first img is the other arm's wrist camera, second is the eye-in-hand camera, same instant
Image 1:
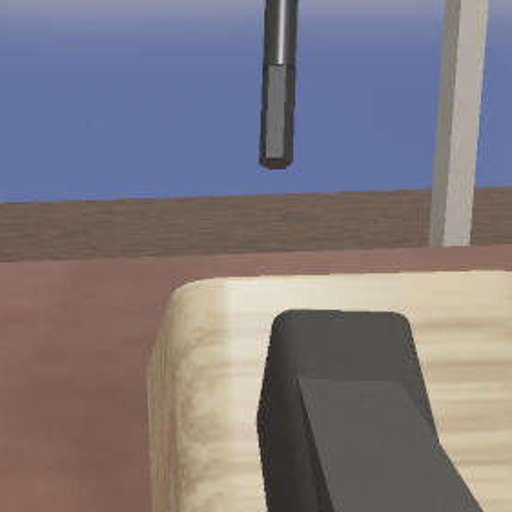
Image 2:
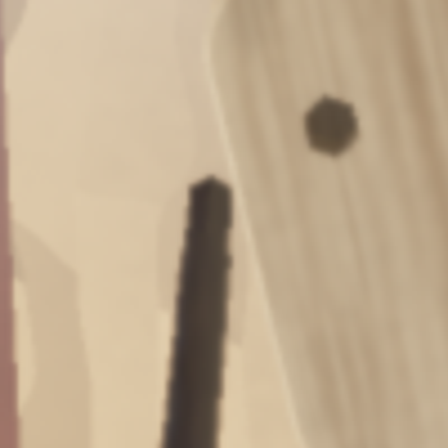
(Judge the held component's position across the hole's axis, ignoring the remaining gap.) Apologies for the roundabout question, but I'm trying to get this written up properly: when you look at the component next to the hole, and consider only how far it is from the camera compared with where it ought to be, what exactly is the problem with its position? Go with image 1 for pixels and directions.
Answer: It's too close to the camera
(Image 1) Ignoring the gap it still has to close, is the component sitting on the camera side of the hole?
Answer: Yes
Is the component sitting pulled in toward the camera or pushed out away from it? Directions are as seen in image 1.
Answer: Pulled in toward the camera, 7.8 mm.
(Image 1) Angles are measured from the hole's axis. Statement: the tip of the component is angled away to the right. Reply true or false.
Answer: false
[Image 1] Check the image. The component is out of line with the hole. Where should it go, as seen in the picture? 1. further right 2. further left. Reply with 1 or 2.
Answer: 2
